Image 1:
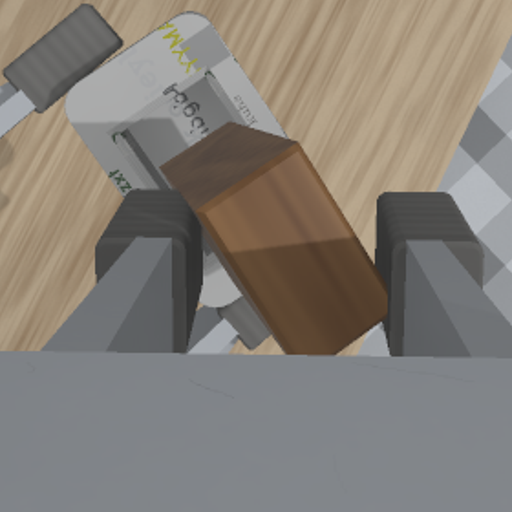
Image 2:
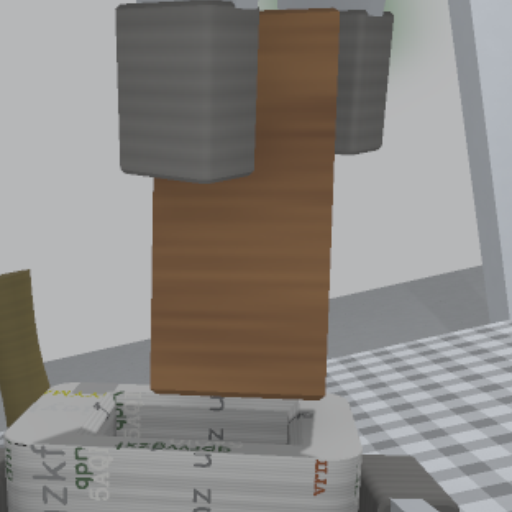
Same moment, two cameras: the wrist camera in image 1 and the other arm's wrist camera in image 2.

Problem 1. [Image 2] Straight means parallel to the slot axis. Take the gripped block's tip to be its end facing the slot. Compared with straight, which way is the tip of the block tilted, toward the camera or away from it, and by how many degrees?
Toward the camera, 9.2°

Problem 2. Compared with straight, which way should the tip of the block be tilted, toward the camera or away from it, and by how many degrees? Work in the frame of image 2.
Away from the camera, 9.2°

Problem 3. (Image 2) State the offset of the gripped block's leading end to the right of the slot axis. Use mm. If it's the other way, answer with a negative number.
5.7

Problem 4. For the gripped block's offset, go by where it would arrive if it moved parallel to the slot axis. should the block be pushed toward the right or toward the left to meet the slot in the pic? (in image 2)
toward the left

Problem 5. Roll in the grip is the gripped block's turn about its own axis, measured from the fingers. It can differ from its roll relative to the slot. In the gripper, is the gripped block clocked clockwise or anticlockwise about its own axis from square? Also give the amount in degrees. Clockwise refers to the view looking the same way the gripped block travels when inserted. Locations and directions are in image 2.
Anticlockwise, 32.8°

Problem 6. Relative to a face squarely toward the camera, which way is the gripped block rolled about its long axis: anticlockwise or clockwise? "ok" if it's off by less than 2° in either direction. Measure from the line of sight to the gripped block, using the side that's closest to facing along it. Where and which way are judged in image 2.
Clockwise
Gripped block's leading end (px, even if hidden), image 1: [230, 200]
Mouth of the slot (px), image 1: [205, 169]
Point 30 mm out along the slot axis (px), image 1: [208, 217]
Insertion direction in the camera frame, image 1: [-0.09, -0.09, 0.99]
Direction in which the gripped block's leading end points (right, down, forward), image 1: [-0.21, 0.00, 0.98]
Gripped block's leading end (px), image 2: [240, 391]
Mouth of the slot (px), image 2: [195, 415]
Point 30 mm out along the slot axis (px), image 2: [198, 178]
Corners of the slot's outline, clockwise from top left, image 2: [115, 394], [288, 401], [290, 440], [89, 431]
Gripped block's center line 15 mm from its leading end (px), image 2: [243, 274]
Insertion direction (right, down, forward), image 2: [-0.01, 0.97, 0.26]
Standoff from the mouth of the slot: 3.3 mm
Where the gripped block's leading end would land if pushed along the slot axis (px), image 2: [239, 415]
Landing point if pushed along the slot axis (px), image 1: [229, 195]
